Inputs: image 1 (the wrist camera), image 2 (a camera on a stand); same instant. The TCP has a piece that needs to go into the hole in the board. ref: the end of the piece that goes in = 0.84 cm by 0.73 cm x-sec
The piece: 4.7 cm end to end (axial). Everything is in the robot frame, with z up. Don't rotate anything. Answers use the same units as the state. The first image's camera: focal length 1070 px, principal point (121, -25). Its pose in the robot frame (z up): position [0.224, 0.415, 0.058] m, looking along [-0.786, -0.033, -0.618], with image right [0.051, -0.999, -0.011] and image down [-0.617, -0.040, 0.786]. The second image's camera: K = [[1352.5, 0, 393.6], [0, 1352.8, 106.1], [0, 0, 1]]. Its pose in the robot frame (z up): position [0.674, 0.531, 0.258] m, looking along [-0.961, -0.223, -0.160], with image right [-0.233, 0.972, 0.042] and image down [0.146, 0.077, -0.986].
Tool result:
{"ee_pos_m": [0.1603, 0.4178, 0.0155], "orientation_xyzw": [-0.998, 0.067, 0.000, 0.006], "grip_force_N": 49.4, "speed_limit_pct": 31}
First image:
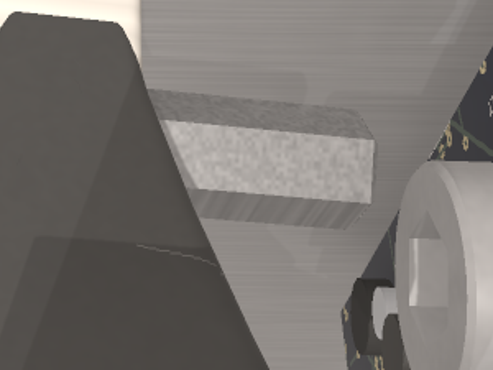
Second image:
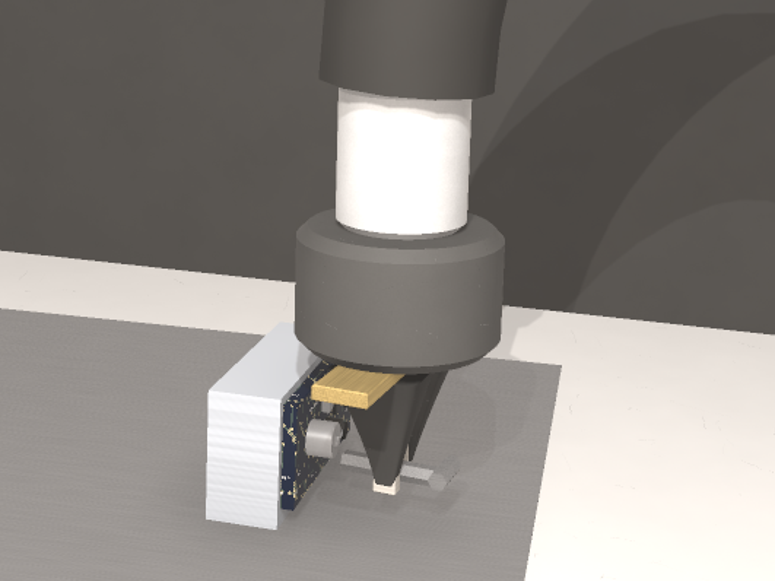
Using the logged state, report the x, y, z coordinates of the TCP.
[0.1603, 0.4178, 0.0155]
